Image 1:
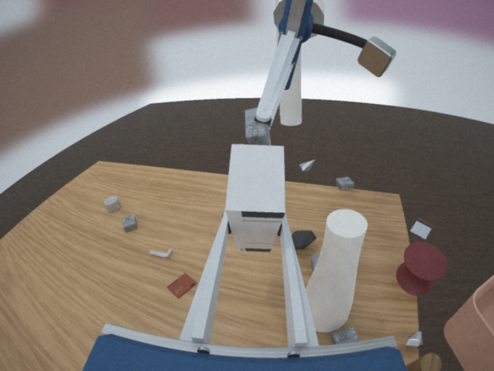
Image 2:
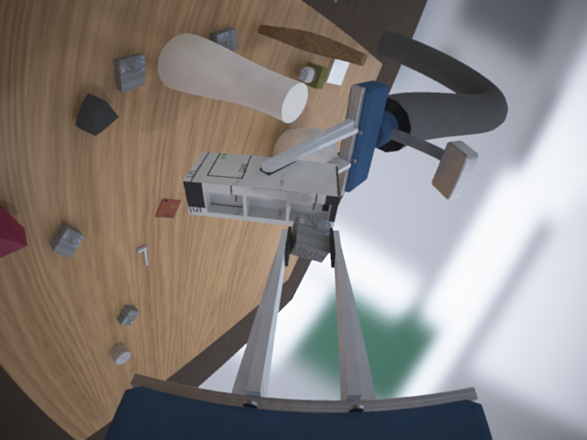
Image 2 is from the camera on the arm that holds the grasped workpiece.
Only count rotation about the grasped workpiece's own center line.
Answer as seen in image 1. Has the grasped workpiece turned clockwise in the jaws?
No

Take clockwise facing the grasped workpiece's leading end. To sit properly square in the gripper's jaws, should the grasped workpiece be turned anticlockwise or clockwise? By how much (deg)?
Clockwise, 21 deg

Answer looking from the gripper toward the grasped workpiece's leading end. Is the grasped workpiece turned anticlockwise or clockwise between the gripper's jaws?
Clockwise

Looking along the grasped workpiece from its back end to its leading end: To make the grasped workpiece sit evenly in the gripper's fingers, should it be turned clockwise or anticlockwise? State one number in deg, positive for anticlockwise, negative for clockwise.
21
